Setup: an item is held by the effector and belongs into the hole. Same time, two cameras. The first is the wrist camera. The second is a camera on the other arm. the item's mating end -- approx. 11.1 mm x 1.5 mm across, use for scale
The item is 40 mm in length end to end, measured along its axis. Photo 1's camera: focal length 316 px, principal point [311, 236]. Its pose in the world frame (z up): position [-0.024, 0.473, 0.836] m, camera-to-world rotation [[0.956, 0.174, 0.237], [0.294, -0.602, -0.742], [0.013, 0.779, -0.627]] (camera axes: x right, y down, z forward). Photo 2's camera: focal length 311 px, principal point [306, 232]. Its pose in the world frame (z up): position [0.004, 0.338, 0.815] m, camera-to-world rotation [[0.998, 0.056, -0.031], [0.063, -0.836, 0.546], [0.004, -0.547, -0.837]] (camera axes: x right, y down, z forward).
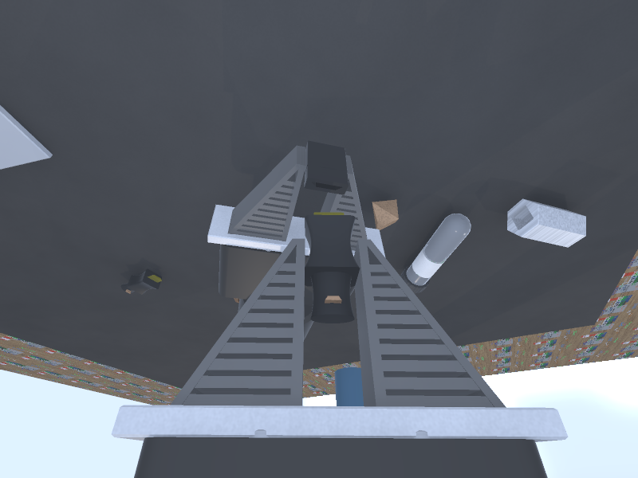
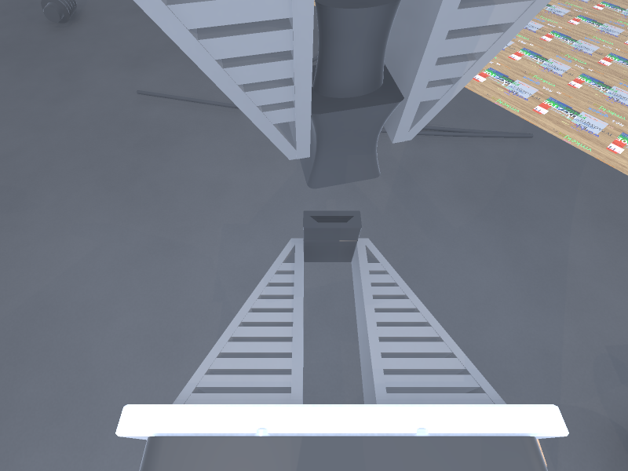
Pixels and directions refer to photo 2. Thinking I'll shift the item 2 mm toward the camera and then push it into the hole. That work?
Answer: No. Roll the item 13 deg clockwise, as seen from its tail end. Then make that move, and slide it straight in.
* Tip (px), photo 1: [328, 213]
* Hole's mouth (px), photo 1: [326, 186]
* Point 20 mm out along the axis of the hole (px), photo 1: [327, 225]
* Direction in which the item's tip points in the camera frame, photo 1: [0.00, -0.81, 0.58]
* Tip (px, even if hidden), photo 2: [335, 178]
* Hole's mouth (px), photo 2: [332, 219]
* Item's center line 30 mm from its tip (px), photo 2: [350, 65]
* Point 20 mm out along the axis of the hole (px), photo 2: [338, 173]
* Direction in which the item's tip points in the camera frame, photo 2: [0.00, 0.49, 0.87]
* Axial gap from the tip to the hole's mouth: 16 mm
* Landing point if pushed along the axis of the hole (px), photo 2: [331, 213]
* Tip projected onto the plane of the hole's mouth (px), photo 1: [327, 183]
